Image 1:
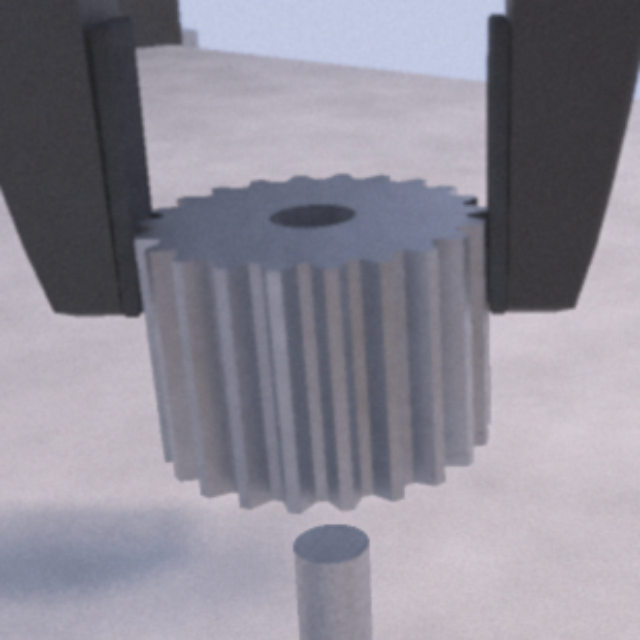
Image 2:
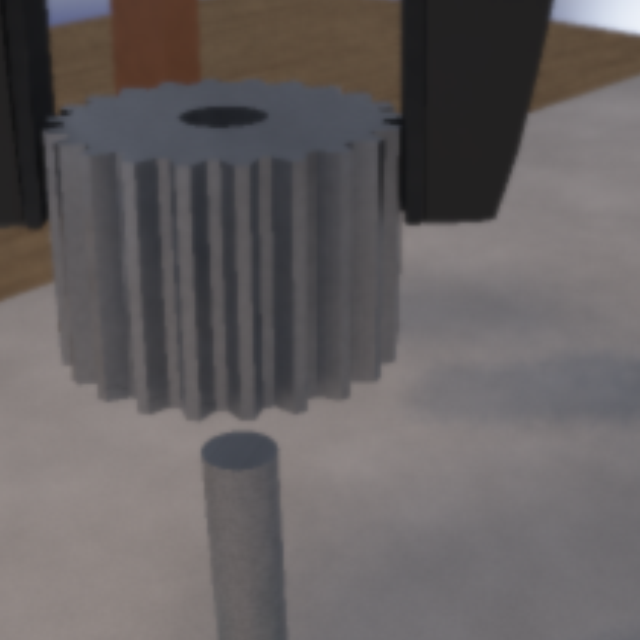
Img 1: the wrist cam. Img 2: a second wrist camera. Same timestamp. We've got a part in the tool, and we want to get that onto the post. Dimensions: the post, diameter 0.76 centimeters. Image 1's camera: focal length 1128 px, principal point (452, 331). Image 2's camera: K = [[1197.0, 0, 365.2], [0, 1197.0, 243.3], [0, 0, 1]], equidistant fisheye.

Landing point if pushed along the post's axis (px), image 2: (236, 454)
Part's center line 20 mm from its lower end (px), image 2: (223, 133)
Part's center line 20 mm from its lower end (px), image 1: (314, 232)
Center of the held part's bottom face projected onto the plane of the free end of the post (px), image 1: (334, 539)
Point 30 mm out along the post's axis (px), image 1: (316, 258)
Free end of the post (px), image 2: (239, 450)
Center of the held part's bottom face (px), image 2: (229, 341)
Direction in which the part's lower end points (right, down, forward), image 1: [0.03, 0.93, 0.37]
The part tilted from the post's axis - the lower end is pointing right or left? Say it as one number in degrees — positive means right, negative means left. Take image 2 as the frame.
-1
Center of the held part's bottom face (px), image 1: (329, 429)
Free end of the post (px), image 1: (331, 543)
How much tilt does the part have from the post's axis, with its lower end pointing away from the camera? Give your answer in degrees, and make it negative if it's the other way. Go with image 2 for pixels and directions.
-1
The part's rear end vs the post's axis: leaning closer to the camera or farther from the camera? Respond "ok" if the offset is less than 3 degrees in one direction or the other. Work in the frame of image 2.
ok
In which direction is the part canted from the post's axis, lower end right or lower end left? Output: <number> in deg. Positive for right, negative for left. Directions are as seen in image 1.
1
